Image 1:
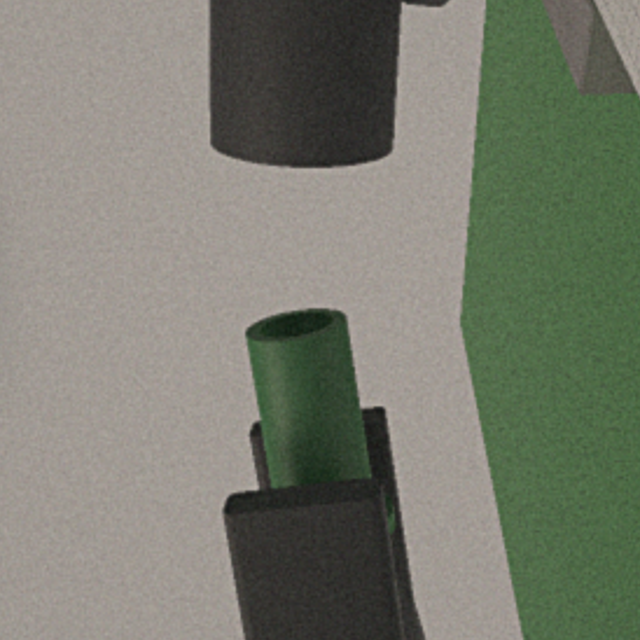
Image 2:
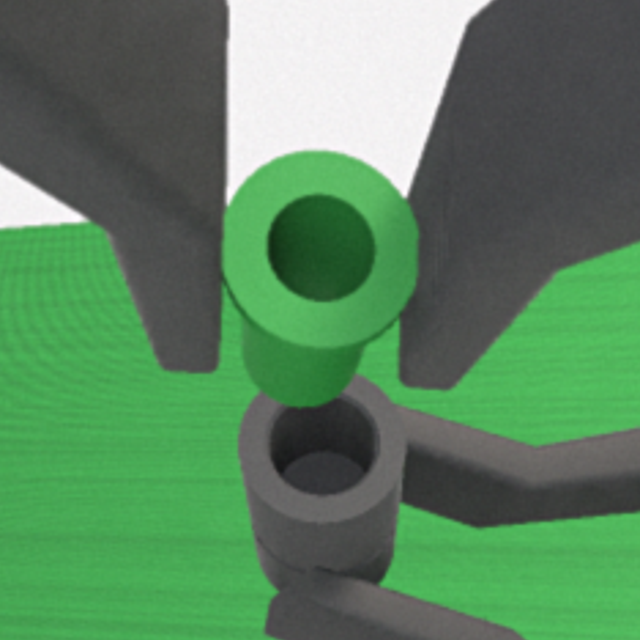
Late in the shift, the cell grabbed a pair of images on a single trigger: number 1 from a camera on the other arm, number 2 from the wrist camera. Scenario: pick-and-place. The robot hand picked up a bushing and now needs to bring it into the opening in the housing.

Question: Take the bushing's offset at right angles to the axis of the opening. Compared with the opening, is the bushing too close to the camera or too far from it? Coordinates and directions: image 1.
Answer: Too far
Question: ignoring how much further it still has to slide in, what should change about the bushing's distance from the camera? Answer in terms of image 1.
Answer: make it closer
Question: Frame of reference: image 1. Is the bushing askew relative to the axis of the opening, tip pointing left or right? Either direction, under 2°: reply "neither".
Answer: left
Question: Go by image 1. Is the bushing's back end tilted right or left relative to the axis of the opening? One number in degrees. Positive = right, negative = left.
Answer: 10
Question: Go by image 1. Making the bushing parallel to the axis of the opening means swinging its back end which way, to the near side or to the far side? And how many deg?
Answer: 6° to the far side
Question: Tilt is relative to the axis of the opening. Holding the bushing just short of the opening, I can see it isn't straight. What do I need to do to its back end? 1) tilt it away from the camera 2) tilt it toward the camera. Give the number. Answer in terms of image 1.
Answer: 1
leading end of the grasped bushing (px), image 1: (296, 324)
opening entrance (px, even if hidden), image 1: (302, 143)
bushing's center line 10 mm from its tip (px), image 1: (310, 412)
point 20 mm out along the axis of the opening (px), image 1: (297, 331)
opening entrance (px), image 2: (322, 443)
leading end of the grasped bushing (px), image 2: (301, 348)
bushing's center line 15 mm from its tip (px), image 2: (312, 290)
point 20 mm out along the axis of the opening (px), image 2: (319, 351)
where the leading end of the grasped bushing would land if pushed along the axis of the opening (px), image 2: (306, 440)
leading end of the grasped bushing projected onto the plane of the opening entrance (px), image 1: (300, 139)
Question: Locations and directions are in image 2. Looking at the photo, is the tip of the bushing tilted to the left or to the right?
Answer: To the left.
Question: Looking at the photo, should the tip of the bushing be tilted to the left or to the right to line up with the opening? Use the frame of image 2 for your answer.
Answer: To the right.
